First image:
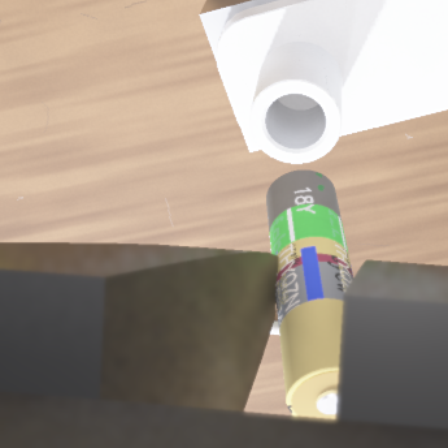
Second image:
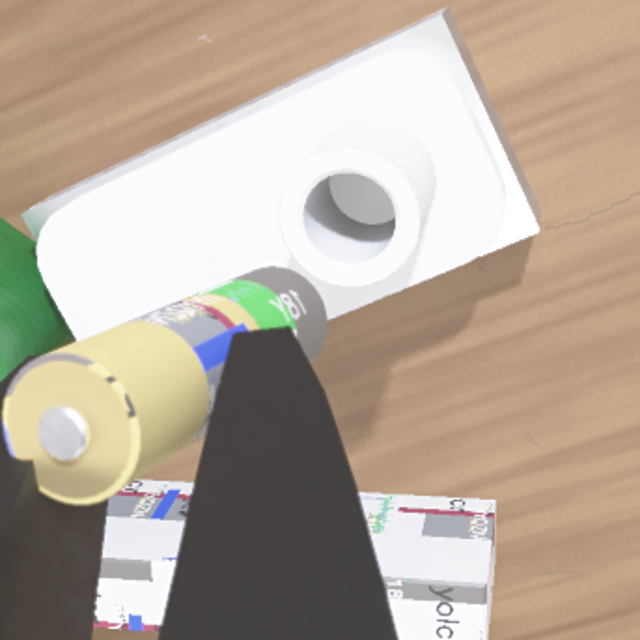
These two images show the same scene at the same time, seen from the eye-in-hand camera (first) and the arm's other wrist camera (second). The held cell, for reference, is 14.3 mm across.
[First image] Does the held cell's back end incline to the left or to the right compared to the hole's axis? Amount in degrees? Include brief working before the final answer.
Tip at (301, 196)
50 mm back along its center line: (332, 398)
If it were straight, that would be at (286, 362)
The difference has a component of 49.8 px to the right
At about 6.5 px/mm, that's 49.8 / 6.5 = 7.7 mm
Its back end leans asin(7.7 / 50) = 9° that way, so its tip points to the left
Final answer: right, 9 degrees
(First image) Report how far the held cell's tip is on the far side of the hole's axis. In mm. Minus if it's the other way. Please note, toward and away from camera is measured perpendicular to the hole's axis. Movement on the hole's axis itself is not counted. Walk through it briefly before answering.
The first image: tip at (301, 196), hole at (295, 123)
The second image: tip at (277, 319), hole at (348, 220)
Let g be the gap along the axis, d the offset away from the first image's camera, and s the offset to the right in the first image
s ≈ 2.8 mm
In the first image it looks 14.7 mm out along the axis: 0.43 g + 0.9 d - 0.01 s = 14.7
In the second image it looks 15.8 mm out along the axis: 0.32 g - 0.78 d + 0.54 s = 15.8
Solving: g = 39.1 mm, d = -2.3 mm
Final answer: -2.3
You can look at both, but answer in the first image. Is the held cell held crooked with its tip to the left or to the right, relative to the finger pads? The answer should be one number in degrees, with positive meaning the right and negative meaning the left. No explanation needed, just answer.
-13
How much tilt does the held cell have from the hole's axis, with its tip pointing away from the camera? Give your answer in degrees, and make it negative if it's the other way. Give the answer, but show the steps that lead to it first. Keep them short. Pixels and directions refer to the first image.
Tip at (301, 196)
50 mm back along its center line: (332, 398)
If it were straight, that would be at (286, 362)
The difference has a component of 37.0 px further from the camera
At about 4.98 px/mm, that's 37.0 / 4.98 = 7.4 mm
Its back end leans asin(7.4 / 50) = 9° that way, so its tip points nearer to the camera
Final answer: -9
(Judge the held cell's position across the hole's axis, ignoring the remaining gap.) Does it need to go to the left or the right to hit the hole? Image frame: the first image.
left
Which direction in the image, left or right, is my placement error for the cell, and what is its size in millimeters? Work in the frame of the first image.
Right, 2.8 mm
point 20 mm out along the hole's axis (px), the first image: (291, 160)
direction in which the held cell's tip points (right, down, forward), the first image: [-0.15, -0.60, 0.78]
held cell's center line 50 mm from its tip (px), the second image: (67, 430)
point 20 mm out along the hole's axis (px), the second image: (324, 257)
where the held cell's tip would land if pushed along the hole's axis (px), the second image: (331, 234)
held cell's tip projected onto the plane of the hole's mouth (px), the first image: (307, 115)
